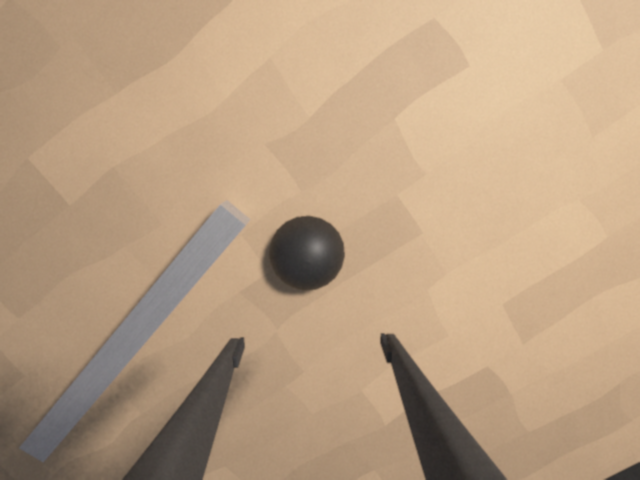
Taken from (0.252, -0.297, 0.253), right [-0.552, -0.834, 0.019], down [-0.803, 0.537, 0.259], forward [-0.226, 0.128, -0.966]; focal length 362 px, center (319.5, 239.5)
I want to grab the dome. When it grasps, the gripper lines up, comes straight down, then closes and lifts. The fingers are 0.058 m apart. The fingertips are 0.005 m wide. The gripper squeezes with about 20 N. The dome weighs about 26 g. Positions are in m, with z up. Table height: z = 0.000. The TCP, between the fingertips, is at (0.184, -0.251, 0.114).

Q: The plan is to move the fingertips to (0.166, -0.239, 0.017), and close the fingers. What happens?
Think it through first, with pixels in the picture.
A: Open fingertips: (270, 295) and (352, 293)
Their height above the table: 0.017 m
Way in: clear.
Between the pads: nothing. They close 0.001 m to the side of it.
Answer: The fingers miss it, and close on air.
